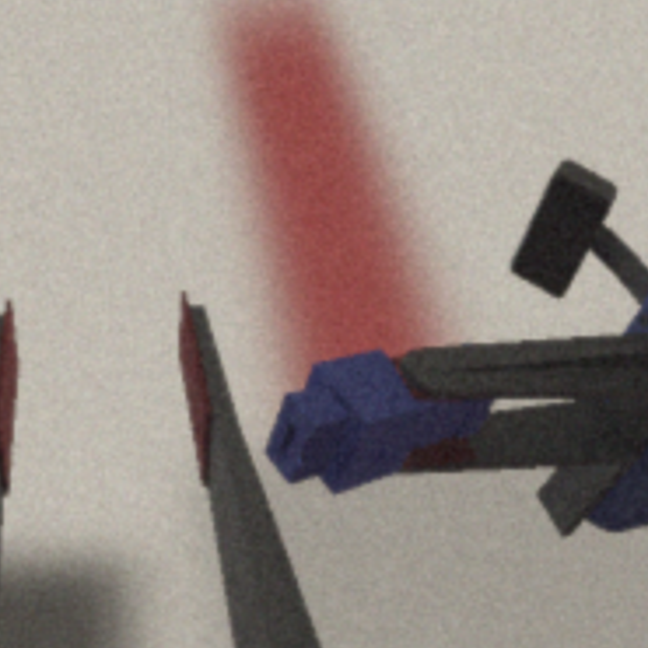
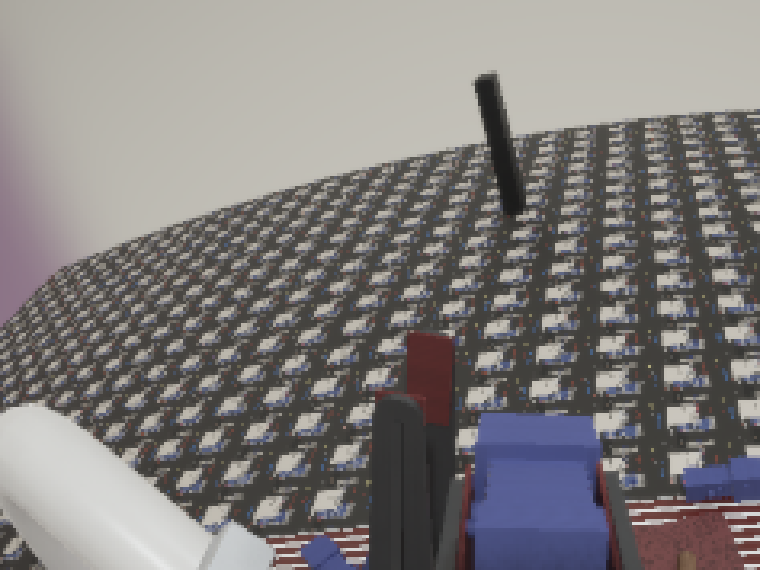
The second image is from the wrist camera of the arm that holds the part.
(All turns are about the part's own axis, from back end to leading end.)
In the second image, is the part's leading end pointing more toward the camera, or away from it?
away

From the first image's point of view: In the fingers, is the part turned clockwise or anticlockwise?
anticlockwise

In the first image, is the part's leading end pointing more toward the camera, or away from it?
toward

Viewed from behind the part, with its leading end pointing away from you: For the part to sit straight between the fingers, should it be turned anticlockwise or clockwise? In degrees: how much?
5 degrees anticlockwise

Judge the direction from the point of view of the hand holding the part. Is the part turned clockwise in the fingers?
yes
